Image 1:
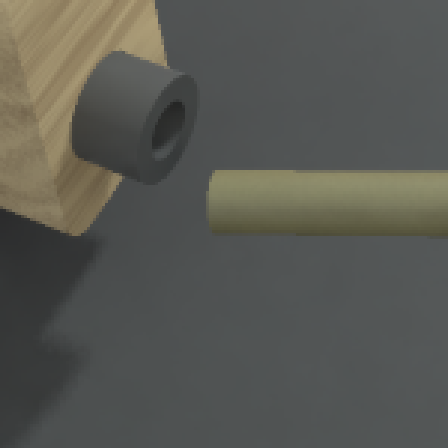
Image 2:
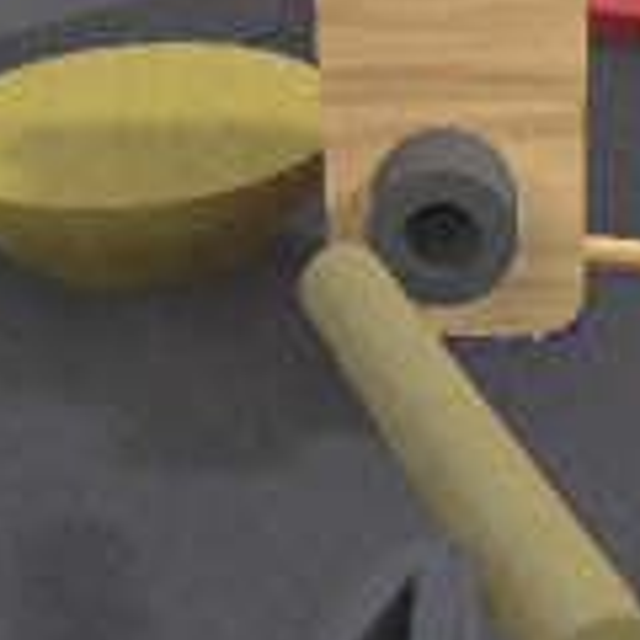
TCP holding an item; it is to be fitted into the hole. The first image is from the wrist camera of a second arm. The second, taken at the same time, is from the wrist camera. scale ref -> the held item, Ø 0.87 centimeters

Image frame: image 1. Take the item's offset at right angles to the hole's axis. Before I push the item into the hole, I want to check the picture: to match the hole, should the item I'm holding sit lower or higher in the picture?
higher

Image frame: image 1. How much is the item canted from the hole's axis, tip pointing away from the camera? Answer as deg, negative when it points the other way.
-5.8

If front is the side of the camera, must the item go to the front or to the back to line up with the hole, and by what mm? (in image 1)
To the back, 7 mm.

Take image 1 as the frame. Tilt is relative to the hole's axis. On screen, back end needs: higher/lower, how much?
Lower, 19.3°

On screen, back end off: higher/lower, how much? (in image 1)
Higher, 19.3°
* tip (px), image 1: (216, 202)
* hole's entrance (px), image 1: (168, 130)
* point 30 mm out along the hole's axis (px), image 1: (351, 198)
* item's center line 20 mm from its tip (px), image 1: (356, 203)
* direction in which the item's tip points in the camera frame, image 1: [-0.98, 0.03, 0.19]
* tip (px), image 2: (342, 283)
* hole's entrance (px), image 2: (441, 239)
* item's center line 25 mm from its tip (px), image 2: (413, 389)
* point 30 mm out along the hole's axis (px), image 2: (432, 388)
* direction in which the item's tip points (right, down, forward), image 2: [-0.33, -0.25, 0.91]
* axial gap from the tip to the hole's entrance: 14 mm
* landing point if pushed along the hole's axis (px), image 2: (352, 221)
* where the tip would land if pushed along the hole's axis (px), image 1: (131, 169)

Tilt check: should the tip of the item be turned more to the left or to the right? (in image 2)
right

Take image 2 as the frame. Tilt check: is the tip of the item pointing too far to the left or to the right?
left
